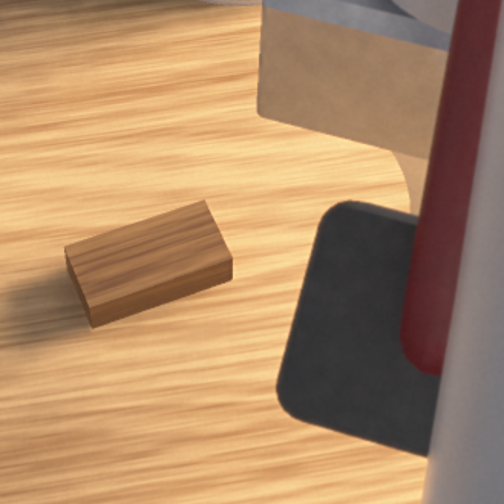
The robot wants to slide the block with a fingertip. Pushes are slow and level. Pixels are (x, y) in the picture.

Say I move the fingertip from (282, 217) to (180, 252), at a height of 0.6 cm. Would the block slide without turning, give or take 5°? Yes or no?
Yes

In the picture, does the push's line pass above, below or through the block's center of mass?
Through it

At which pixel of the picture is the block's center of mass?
(148, 263)

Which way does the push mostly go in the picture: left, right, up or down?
left
